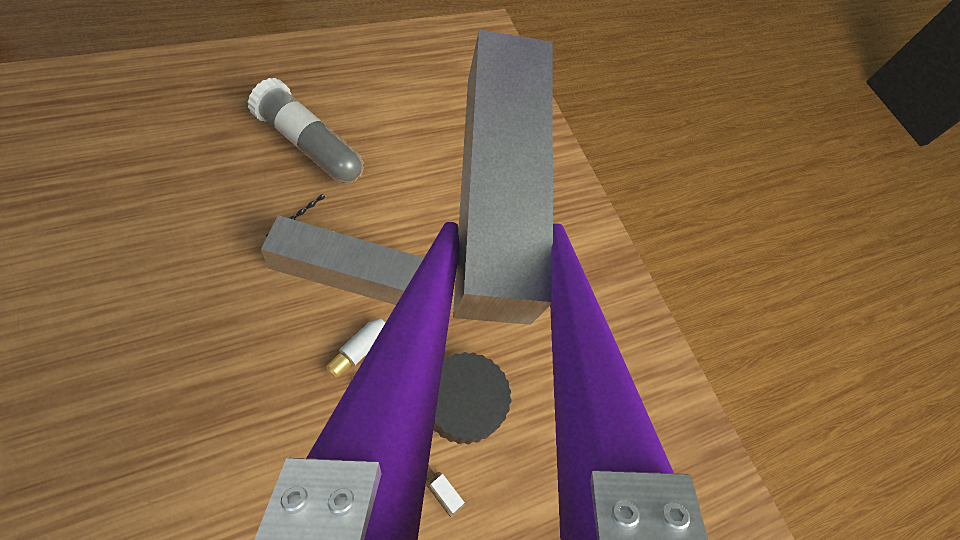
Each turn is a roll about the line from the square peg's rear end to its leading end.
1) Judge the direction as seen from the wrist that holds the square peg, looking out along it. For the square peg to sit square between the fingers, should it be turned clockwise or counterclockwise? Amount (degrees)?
counterclockwise, 13°
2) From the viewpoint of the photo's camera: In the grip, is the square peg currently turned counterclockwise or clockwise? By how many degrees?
clockwise, 13°
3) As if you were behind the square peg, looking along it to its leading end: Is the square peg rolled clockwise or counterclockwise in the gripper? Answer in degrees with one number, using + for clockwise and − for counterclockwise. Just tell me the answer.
13
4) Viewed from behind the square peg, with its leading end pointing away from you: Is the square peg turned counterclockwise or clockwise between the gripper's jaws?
clockwise
